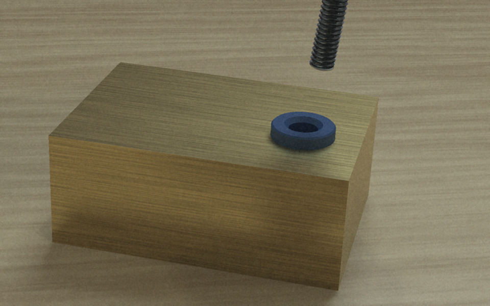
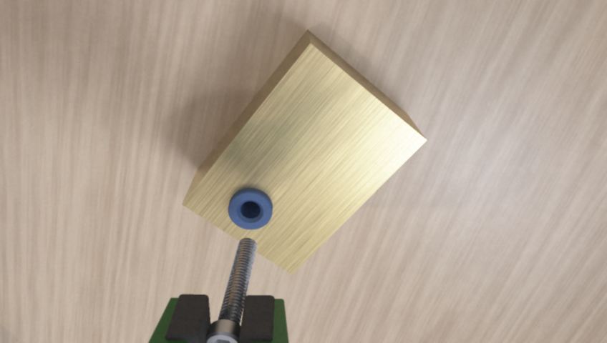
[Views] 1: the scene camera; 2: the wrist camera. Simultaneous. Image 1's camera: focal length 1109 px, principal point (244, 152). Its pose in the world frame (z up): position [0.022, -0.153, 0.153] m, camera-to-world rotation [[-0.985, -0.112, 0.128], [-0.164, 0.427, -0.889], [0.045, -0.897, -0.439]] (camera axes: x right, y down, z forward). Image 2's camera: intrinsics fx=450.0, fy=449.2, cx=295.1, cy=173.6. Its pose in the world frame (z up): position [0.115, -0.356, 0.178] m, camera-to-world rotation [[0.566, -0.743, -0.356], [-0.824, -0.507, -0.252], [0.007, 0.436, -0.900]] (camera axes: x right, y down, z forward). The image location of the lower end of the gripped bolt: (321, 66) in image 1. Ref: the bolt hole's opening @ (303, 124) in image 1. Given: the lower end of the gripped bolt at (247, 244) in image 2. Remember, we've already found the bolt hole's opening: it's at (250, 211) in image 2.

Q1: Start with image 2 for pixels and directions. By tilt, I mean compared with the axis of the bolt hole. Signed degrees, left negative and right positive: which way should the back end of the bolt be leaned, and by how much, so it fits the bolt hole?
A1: +3.3°

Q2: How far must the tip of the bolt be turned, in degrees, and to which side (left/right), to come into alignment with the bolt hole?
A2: 3.3 degrees, left

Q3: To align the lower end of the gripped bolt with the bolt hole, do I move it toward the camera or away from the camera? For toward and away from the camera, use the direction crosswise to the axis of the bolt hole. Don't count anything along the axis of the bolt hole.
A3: Toward

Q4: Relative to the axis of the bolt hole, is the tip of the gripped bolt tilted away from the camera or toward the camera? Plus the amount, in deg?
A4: Toward, 6.0 deg

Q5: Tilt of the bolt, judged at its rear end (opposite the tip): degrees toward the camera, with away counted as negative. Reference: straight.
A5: -6.0°
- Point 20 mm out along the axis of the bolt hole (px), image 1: (309, 44)
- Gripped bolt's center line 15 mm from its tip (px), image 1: (334, 5)
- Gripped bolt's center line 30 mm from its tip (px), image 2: (229, 318)
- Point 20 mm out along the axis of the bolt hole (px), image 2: (244, 245)
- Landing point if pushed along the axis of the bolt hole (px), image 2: (251, 220)
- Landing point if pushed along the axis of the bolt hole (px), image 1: (317, 121)
